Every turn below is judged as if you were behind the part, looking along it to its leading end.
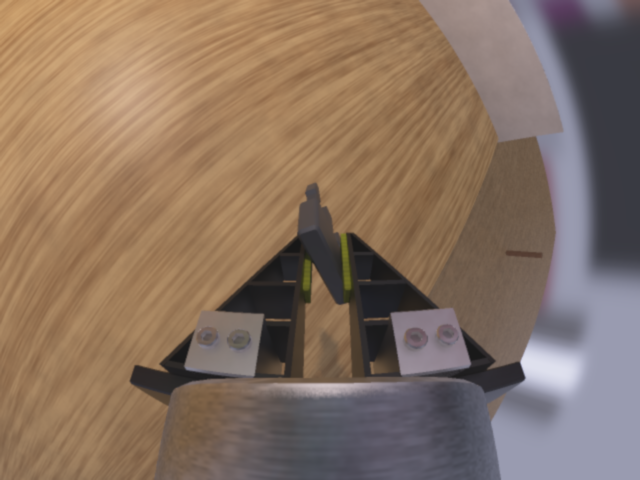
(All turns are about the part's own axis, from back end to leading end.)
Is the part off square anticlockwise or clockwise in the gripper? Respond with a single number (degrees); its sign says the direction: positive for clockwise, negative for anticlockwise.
-20.0
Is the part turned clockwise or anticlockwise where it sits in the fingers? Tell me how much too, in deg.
anticlockwise, 20.0°
